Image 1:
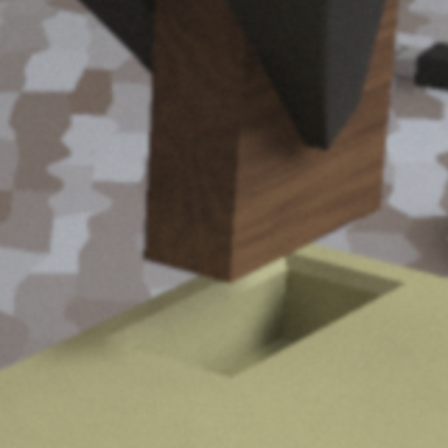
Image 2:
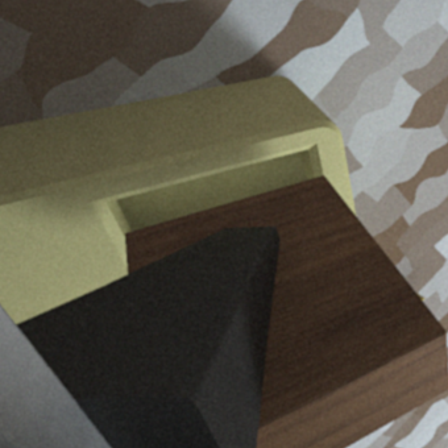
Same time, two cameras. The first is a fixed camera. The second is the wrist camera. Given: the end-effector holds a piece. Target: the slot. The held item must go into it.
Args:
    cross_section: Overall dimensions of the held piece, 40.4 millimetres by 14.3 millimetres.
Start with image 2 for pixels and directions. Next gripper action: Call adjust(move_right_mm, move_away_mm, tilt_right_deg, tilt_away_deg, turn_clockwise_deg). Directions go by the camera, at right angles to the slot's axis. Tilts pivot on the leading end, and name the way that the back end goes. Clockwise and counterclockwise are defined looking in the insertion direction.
adjust(-1.1, 0.5, 0, 0, 0)
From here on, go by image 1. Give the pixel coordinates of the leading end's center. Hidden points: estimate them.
[265, 235]
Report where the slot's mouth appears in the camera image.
[259, 310]
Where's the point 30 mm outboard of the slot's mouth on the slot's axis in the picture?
[273, 107]
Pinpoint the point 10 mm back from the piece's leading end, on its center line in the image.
[269, 167]
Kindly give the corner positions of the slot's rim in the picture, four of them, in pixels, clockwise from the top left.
[122, 338], [287, 256], [387, 283], [227, 369]
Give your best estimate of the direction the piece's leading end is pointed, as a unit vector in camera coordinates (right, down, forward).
[-0.03, 0.89, 0.45]
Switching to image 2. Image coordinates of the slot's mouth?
[228, 207]
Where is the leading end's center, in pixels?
[242, 227]
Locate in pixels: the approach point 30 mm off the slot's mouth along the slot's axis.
[257, 278]
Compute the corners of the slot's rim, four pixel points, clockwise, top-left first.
[106, 206], [310, 152], [323, 208], [138, 268]
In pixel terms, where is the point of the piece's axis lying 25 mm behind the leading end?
[269, 292]
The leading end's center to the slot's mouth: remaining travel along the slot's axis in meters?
0.011 m
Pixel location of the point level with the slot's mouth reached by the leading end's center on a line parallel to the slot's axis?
[232, 204]
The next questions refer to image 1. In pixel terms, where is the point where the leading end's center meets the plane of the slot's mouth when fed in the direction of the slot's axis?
[260, 307]
